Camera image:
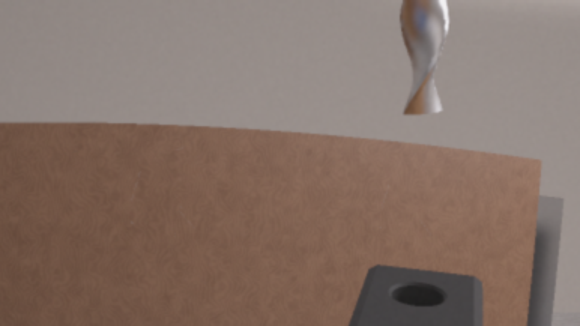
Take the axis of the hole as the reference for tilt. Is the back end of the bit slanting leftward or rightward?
It slants leftward.
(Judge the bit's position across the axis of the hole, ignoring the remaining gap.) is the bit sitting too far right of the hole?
no
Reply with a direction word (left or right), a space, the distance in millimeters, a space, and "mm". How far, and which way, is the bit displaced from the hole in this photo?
left 2.0 mm
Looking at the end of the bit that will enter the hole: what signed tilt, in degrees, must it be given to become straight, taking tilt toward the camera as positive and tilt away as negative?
4°
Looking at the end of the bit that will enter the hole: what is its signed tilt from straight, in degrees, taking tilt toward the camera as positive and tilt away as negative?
-4°
